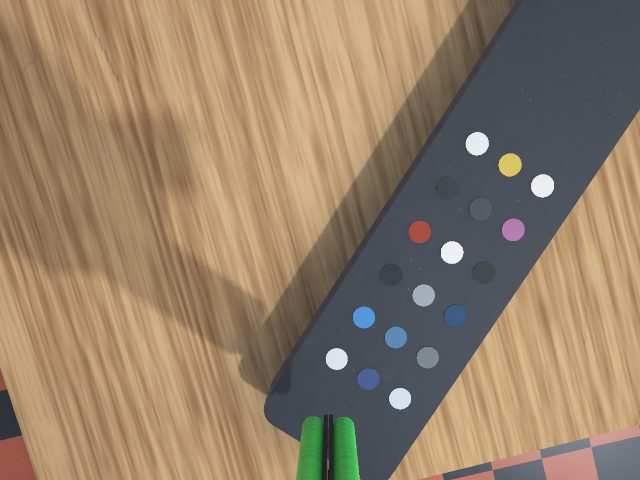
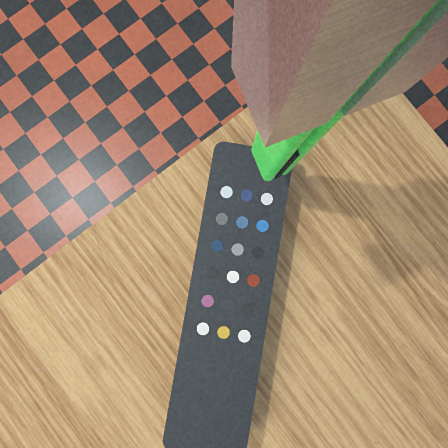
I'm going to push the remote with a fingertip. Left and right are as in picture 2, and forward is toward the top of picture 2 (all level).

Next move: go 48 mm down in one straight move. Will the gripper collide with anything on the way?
Yes.
